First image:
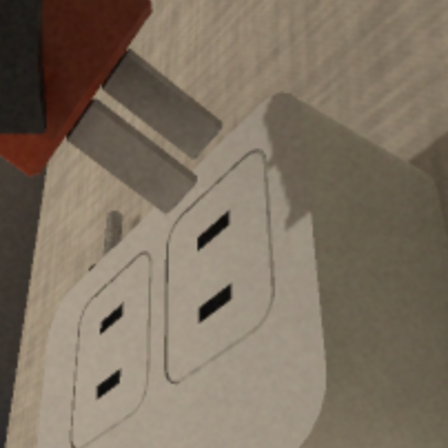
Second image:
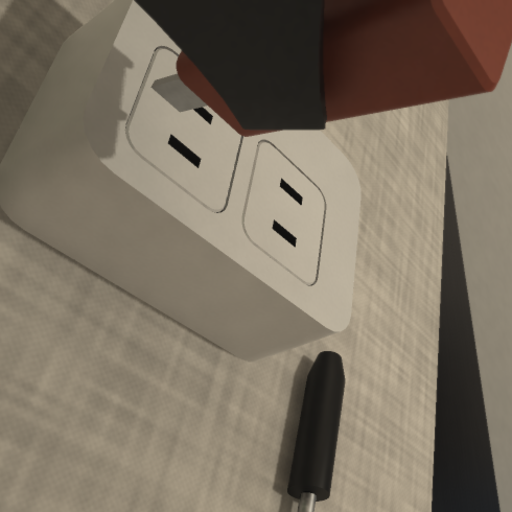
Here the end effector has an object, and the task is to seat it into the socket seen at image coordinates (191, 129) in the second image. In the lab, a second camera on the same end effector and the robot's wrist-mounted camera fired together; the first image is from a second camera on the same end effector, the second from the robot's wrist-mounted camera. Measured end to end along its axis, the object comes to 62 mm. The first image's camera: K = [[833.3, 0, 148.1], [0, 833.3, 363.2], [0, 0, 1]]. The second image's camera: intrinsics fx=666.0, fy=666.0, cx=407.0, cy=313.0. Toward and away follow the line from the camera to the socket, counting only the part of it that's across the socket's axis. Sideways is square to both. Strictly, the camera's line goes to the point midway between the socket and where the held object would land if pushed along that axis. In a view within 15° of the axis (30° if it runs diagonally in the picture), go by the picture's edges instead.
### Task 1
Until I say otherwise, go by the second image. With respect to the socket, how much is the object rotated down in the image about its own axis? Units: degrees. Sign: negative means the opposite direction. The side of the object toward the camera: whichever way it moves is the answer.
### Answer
2.3

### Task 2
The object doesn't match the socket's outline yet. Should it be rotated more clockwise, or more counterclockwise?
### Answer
It should be rotated more clockwise.

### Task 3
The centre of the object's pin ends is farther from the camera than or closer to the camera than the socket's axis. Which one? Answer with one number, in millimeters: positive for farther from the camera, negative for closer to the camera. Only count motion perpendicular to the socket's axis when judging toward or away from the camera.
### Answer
-7.5

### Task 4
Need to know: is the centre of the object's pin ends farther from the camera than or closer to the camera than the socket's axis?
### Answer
closer

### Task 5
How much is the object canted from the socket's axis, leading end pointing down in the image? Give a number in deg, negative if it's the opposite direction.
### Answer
-10.5

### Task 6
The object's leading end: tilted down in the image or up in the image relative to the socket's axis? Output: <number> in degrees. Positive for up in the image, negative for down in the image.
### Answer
10.5

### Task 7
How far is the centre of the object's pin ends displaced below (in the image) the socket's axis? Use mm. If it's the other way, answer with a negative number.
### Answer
-9.6

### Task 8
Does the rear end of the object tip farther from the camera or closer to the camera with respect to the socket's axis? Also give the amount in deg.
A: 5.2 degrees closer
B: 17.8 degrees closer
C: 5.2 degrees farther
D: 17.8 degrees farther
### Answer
B
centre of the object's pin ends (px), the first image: (196, 168)
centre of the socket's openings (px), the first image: (213, 266)
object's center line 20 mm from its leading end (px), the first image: (66, 68)
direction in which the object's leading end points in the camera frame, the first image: [0.80, 0.56, 0.23]
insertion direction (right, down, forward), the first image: [0.83, 0.29, 0.47]
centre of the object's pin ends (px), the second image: (181, 68)
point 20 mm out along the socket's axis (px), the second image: (265, 83)
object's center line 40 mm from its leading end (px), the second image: (352, 15)
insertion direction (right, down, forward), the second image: [-0.83, 0.29, 0.47]
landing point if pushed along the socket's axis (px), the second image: (138, 97)
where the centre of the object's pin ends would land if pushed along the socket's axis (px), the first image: (267, 203)
